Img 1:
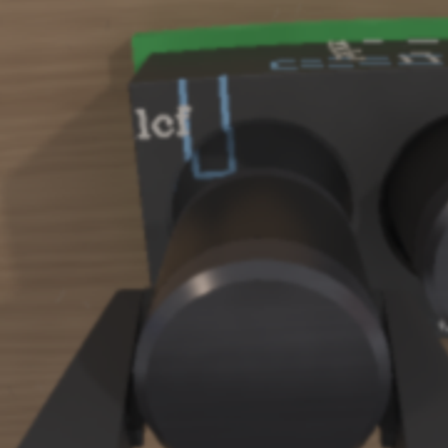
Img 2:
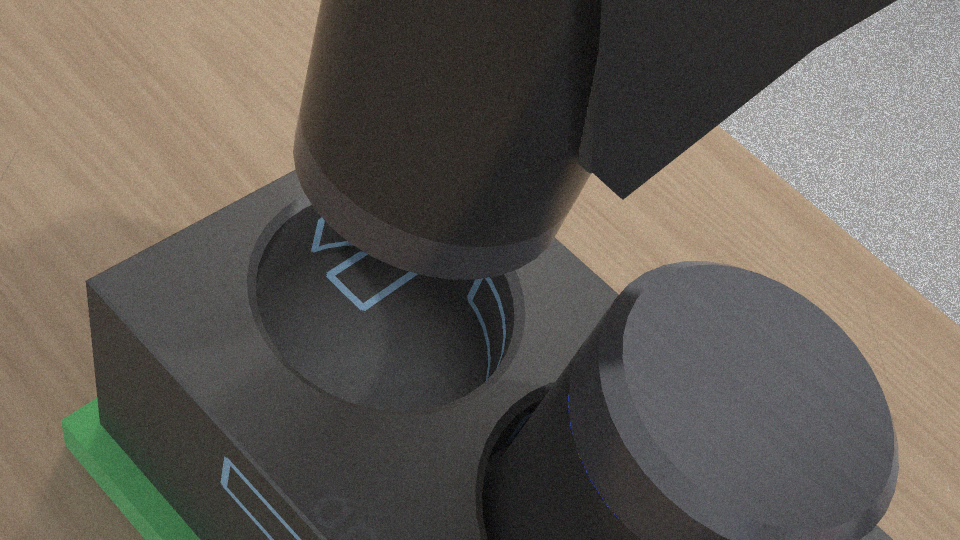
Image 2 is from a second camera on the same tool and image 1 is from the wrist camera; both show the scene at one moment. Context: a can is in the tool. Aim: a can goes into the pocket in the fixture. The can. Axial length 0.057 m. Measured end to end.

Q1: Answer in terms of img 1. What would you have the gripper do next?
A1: Swing the can's back end 2° away from the camera, pivoting on its leading end. Then push it straight in.
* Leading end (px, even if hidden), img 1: (263, 255)
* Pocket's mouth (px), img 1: (262, 213)
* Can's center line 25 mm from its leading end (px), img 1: (262, 303)
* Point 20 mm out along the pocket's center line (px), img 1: (263, 244)
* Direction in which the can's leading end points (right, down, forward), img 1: [0.00, -0.42, 0.91]
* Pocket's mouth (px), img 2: (391, 288)
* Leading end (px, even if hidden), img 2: (430, 178)
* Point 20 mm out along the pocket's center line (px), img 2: (421, 208)
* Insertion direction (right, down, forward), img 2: [-0.28, 0.58, 0.76]
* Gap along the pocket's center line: 0.0261 m
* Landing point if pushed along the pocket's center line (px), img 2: (390, 287)
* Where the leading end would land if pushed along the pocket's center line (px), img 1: (261, 213)

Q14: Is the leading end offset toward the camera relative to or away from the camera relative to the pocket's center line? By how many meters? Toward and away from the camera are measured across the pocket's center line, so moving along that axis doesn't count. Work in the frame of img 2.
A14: Away, 0.0001 m
